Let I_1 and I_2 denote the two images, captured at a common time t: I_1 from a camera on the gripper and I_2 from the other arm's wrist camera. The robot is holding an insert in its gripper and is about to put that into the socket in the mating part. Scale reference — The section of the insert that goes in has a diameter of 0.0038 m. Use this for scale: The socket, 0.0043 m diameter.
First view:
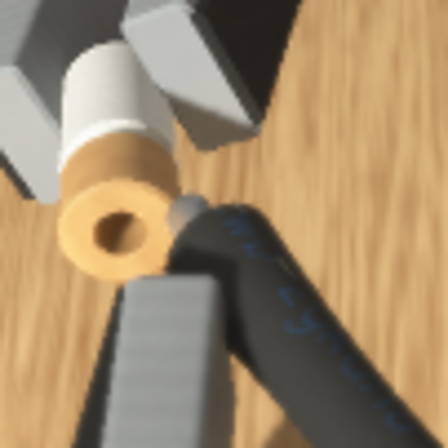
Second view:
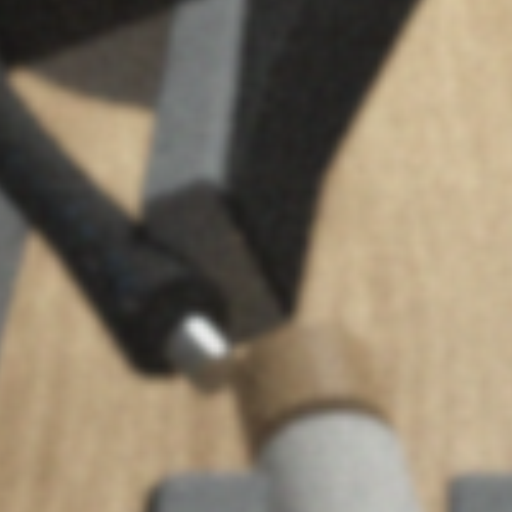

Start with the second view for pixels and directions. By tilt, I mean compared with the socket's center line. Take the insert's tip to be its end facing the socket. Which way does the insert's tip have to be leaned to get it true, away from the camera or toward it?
Away
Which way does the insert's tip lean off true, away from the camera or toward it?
Toward
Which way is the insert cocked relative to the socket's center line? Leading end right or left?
Right
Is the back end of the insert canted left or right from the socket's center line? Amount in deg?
Left, 20°
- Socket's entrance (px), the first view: [121, 234]
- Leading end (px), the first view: [186, 213]
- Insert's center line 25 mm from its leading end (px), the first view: [341, 403]
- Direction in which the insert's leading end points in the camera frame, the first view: [-0.47, -0.55, 0.69]
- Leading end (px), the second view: [216, 374]
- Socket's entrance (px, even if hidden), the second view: [301, 371]
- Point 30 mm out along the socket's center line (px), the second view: [232, 112]
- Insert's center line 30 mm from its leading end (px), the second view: [45, 184]
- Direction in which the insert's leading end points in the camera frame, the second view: [0.53, 0.60, -0.61]
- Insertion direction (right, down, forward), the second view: [0.21, 0.78, -0.59]
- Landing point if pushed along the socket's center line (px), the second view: [218, 384]
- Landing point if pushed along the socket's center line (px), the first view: [185, 206]
